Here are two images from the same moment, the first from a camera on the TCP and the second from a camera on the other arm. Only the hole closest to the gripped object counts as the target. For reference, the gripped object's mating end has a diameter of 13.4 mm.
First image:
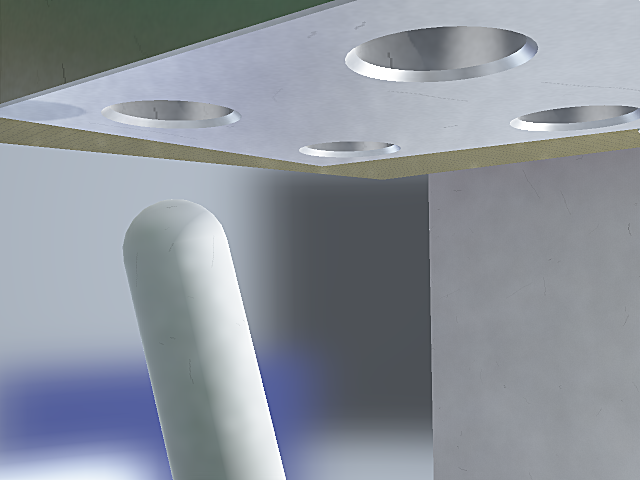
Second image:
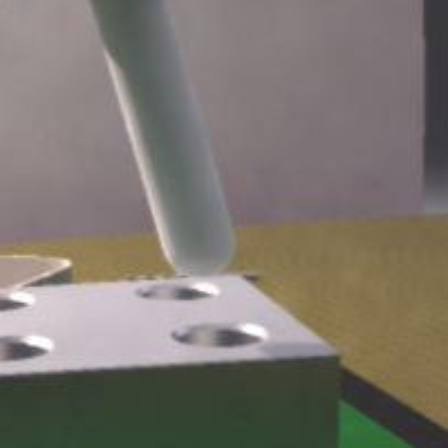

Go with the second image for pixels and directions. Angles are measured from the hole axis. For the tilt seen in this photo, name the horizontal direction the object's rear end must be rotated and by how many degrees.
Right, 15°
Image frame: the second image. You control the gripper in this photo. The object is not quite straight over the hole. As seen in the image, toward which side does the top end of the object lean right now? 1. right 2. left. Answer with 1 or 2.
2
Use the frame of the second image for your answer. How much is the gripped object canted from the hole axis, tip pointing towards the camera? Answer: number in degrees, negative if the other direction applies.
1
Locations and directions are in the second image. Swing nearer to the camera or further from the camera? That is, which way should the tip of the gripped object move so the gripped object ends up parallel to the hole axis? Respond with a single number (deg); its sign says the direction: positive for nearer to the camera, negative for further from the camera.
-1
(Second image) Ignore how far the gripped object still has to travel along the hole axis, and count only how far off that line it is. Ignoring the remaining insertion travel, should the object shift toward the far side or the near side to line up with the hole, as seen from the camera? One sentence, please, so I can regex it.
It should shift toward the far side.
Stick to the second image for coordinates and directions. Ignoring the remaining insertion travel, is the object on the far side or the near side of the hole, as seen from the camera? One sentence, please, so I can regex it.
It is on the near side.
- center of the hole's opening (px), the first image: (172, 115)
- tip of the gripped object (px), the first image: (164, 202)
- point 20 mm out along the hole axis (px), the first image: (174, 261)
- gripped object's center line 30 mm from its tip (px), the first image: (218, 431)
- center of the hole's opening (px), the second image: (219, 334)
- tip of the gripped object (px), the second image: (208, 276)
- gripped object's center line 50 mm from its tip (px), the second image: (132, 15)
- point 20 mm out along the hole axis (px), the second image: (218, 231)
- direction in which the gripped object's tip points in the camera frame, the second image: [0.29, 0.92, 0.25]
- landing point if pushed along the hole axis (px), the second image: (208, 340)
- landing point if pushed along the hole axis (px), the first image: (164, 108)
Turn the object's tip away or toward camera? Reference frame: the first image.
toward
